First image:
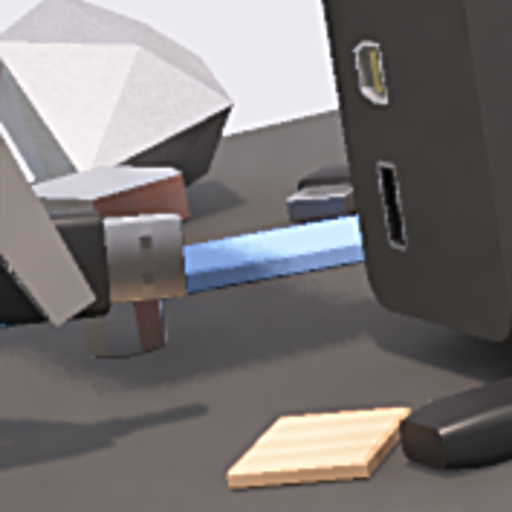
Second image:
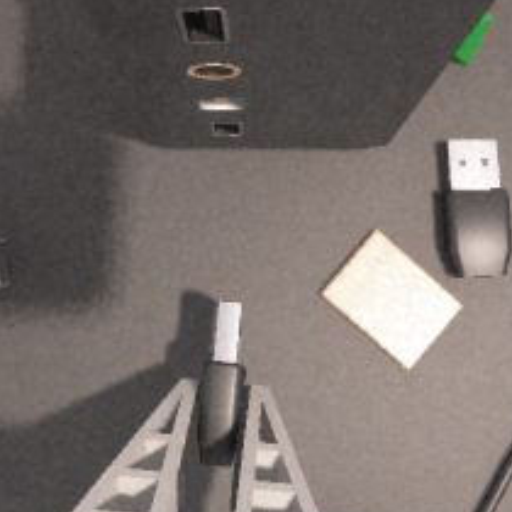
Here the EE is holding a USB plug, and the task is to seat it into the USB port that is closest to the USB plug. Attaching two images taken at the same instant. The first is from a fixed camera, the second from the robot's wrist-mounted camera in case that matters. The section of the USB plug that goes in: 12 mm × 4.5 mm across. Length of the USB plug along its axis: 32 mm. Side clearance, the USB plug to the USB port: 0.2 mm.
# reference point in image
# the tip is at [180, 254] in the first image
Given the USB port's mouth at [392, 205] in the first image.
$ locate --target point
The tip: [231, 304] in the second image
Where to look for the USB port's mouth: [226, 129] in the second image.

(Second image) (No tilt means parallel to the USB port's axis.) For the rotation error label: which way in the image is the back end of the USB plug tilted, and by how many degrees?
Left, 5°
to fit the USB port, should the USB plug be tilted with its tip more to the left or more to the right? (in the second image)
left
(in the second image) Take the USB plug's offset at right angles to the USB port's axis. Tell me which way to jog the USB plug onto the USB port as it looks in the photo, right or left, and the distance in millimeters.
Left, 1.1 millimeters
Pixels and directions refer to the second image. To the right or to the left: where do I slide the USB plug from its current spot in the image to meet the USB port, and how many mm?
To the left, 1.1 mm
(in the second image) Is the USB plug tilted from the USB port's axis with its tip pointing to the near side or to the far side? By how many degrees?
6° to the far side
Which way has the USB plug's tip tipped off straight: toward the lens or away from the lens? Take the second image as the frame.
Away from the lens, by 6°.
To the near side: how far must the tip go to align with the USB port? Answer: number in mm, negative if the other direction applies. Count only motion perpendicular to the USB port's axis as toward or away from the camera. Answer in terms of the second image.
-0.1
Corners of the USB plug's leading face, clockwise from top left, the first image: [172, 212], [182, 216], [187, 296], [178, 292]
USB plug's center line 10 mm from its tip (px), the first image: [113, 261]
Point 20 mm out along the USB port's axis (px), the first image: [274, 232]
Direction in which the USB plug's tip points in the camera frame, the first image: [0.85, -0.14, 0.50]
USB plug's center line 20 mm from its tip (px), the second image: [222, 404]
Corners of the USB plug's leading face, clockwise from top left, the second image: [218, 300], [242, 302], [243, 309], [221, 307]
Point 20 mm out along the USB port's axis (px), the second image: [226, 226]
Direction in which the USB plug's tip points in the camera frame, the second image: [0.09, -1.00, -0.02]
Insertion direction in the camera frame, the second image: [0.00, -0.99, -0.13]
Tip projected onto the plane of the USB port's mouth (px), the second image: [232, 129]
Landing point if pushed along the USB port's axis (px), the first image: [395, 206]
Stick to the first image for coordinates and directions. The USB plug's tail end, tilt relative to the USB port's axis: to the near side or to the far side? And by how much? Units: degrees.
4° to the far side
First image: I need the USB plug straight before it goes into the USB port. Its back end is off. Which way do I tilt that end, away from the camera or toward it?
Toward the camera.
